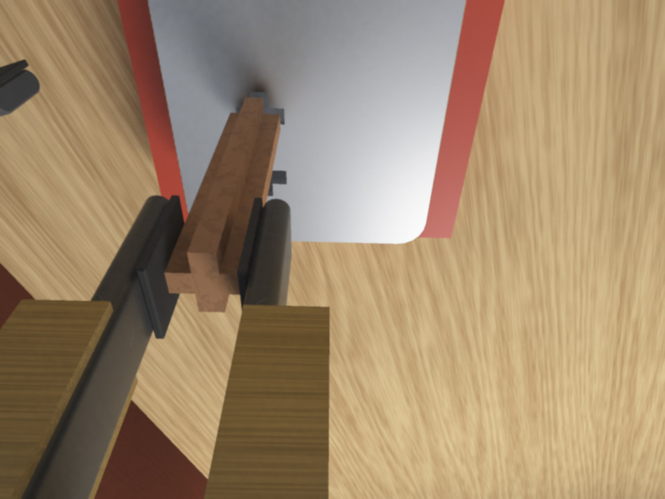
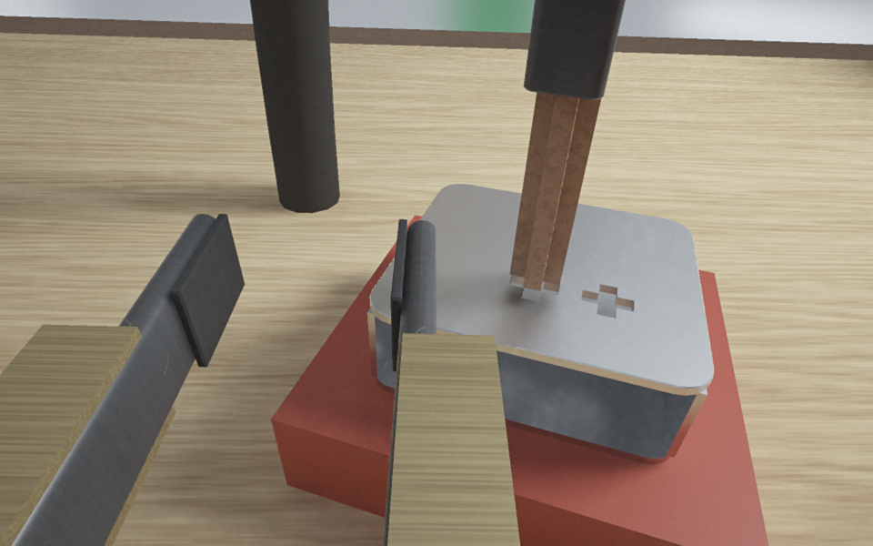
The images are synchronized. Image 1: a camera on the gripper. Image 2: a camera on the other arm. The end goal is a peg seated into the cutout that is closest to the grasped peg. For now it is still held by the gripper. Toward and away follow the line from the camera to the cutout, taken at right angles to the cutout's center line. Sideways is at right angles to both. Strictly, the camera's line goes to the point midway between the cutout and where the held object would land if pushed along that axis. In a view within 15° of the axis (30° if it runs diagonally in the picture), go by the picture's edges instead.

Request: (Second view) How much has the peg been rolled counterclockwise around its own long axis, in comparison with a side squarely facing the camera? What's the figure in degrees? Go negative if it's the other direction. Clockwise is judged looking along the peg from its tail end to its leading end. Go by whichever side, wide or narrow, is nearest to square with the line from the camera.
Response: -3
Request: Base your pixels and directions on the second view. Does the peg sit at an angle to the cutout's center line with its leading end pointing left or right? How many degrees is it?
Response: 0°
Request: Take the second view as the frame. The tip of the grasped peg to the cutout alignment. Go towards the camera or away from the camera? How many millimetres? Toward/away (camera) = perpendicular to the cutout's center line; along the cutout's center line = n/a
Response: away, 1.2 mm
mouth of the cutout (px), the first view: (260, 115)
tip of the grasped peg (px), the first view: (255, 121)
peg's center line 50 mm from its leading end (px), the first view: (237, 183)
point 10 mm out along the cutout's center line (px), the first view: (257, 125)
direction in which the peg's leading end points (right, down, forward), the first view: [0.00, -0.62, 0.78]
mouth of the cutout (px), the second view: (534, 284)
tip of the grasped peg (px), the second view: (535, 274)
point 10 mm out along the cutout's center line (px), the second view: (538, 265)
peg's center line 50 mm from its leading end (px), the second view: (556, 161)
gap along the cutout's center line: 6.1 mm
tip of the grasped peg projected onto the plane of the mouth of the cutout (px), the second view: (533, 286)
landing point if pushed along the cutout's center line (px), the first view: (257, 115)
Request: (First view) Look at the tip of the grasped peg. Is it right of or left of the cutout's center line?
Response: left
